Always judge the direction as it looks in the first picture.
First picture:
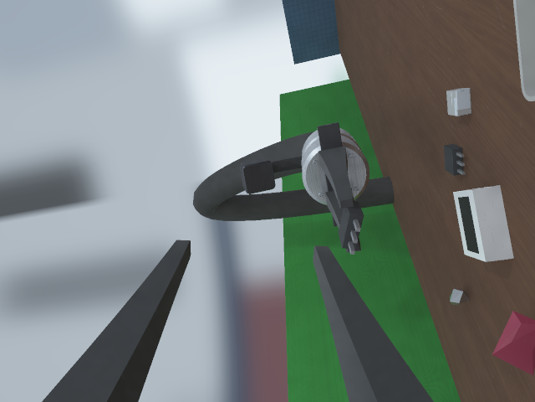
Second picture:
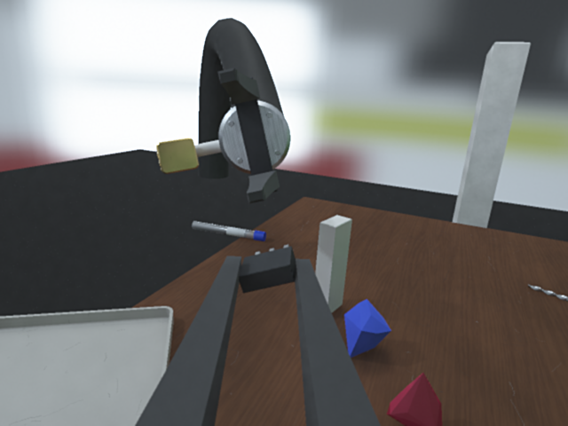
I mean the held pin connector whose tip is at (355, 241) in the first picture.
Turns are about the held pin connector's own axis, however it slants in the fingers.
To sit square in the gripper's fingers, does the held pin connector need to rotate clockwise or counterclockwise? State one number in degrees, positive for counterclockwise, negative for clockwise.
+19
